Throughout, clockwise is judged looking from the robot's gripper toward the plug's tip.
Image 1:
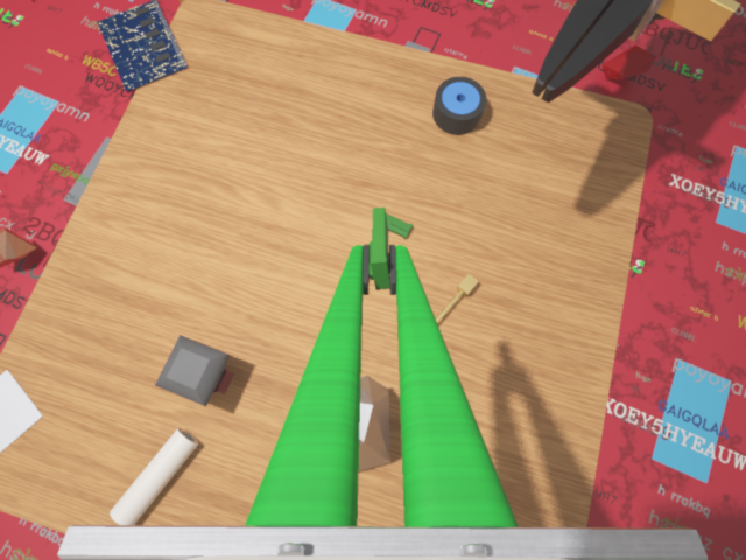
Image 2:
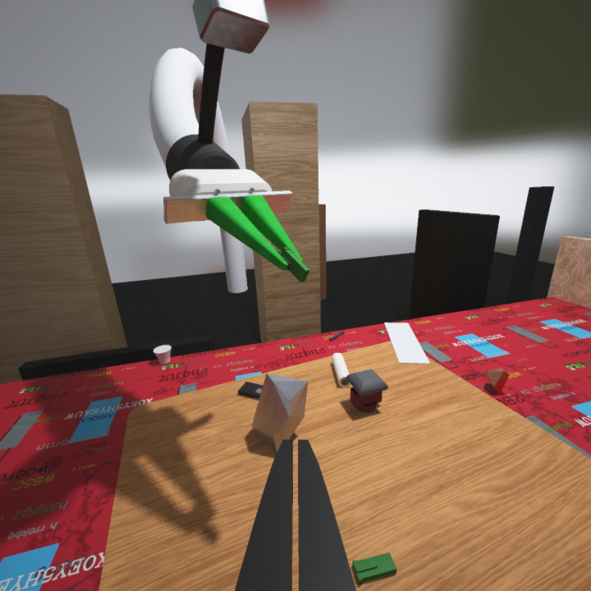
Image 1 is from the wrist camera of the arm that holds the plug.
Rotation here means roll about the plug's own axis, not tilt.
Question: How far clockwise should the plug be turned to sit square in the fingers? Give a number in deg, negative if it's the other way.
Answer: 8
